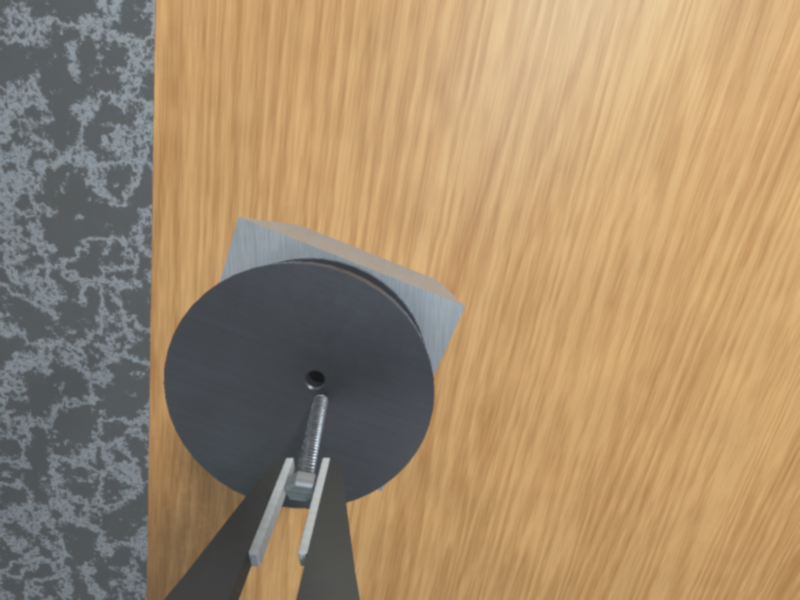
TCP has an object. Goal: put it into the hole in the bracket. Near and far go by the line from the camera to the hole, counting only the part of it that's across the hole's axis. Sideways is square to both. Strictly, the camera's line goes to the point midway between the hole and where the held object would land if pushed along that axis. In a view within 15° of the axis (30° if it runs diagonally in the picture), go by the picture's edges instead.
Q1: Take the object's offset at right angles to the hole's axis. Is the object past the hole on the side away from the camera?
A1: Yes

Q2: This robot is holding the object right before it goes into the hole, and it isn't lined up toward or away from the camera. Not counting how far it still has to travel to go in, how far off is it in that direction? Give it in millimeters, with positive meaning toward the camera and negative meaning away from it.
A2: -6 mm

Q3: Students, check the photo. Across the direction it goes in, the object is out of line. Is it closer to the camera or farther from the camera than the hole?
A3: Farther

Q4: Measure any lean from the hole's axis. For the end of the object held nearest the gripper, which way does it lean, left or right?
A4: right

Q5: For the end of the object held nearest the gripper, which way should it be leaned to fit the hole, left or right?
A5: left

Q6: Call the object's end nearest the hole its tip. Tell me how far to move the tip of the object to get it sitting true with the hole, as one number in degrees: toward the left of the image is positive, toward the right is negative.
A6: -9.4°

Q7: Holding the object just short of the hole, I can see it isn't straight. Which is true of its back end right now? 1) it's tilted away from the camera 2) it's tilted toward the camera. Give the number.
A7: 1

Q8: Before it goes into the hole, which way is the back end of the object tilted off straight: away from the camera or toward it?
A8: The back end is tilted 16.8° away from the camera.

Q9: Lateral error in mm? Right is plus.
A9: 6 mm

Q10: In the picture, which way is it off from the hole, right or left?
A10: right
